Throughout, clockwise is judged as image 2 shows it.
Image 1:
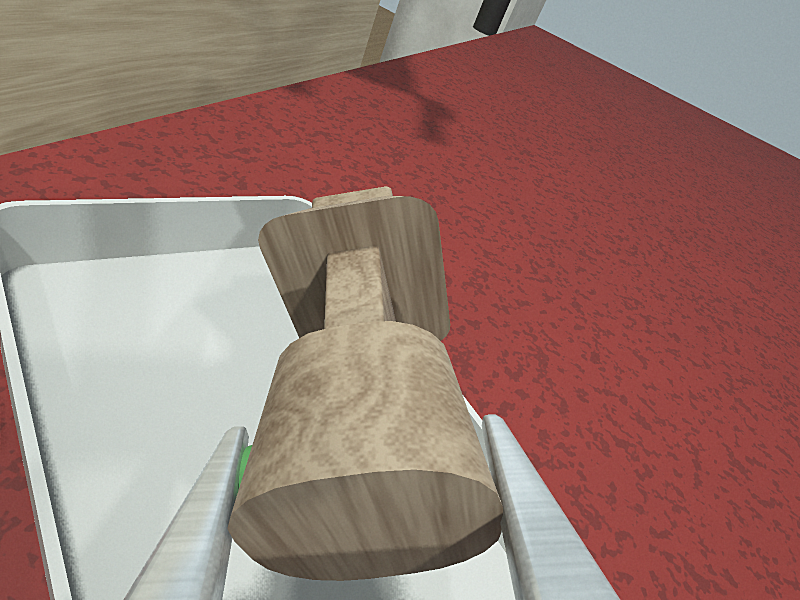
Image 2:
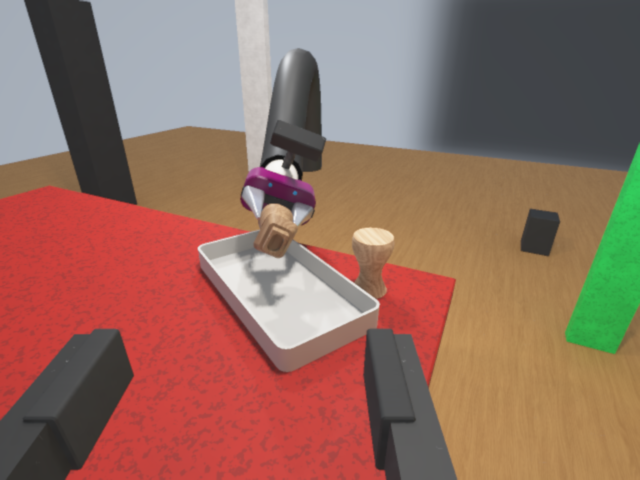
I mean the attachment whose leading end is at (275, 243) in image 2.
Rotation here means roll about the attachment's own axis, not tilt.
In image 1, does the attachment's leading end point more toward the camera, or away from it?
away
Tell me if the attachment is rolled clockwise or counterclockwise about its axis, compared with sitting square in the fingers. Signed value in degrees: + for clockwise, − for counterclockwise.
8
